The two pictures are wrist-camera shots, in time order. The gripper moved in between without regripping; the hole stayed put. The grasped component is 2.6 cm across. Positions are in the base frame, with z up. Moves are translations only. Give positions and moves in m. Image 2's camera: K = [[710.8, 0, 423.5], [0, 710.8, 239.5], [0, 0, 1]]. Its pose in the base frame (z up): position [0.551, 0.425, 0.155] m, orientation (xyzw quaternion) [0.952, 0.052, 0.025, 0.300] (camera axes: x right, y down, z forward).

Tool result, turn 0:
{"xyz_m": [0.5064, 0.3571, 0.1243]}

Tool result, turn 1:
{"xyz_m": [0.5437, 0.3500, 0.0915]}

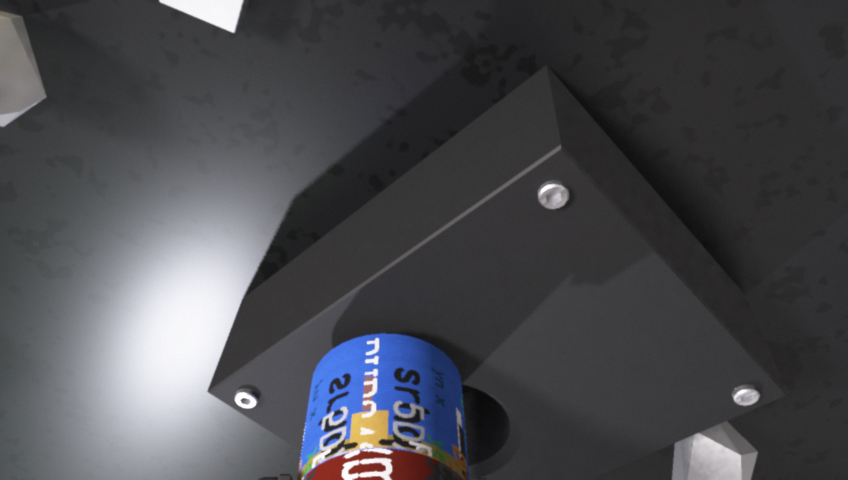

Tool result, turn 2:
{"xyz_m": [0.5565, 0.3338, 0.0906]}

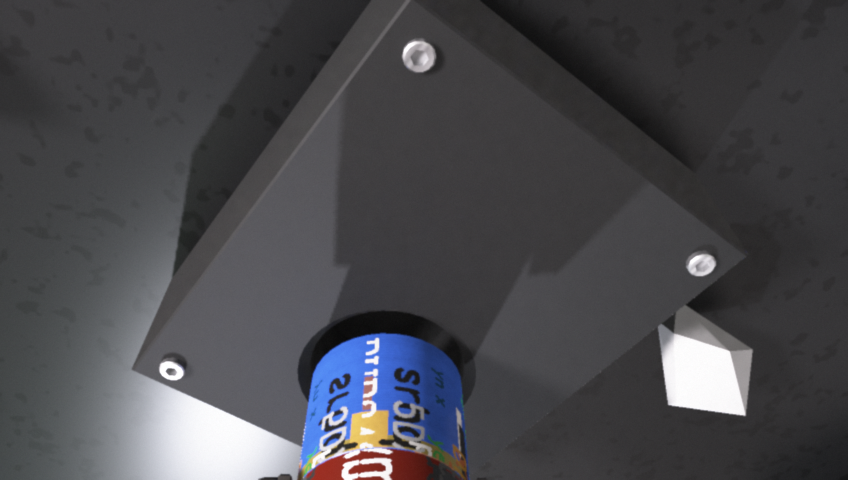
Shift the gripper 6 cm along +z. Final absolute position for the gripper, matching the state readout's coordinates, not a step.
[0.5565, 0.3338, 0.1506]
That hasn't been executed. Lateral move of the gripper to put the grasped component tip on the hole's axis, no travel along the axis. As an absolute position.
[0.5565, 0.3331, 0.0906]
